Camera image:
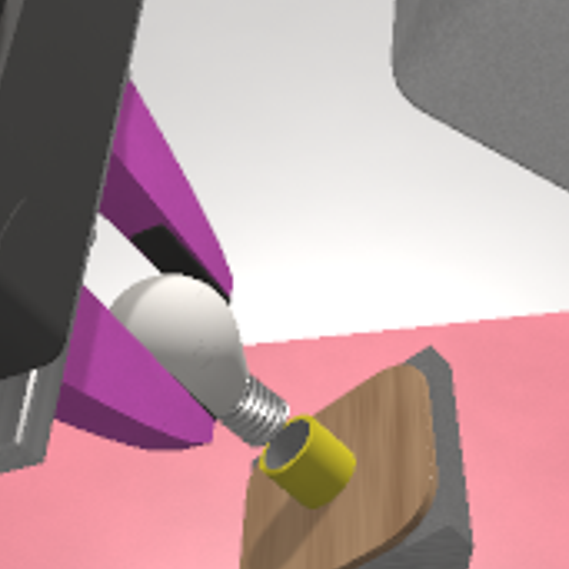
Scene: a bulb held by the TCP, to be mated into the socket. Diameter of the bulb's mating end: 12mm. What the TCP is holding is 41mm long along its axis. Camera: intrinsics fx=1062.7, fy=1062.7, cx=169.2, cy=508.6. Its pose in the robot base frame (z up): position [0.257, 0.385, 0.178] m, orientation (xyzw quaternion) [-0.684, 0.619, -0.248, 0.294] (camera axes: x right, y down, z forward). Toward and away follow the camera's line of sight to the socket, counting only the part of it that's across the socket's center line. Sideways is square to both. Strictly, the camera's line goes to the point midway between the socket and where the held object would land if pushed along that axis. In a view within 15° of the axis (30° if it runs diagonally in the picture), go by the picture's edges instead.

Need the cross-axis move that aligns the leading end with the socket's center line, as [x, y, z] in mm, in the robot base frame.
[1.8, 1.3, -1.2]
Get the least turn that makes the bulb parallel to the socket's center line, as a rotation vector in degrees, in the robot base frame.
[1, 2, -2]
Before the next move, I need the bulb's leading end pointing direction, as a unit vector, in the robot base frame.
[0.05, -0.72, -0.70]
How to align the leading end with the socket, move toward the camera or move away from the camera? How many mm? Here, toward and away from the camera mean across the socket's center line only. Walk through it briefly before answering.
Leading end at (269, 424), socket at (286, 444)
Gap along the axis ≈ 7.4 mm
Pushed straight in, it lands at (293, 445)
Its miss has a component of 5.6 px toward the camera
Scale that way ≈ 2.29 px/mm
Offset = 5.6 / 2.29 = 2.4 mm
=> 2.4 mm away
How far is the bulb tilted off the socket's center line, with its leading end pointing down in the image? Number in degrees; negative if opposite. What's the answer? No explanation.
-2
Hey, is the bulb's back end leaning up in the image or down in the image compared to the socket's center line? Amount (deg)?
2° down
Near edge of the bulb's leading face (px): (279, 433)
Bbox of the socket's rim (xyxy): [264, 419, 309, 469]
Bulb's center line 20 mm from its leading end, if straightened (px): (200, 365)
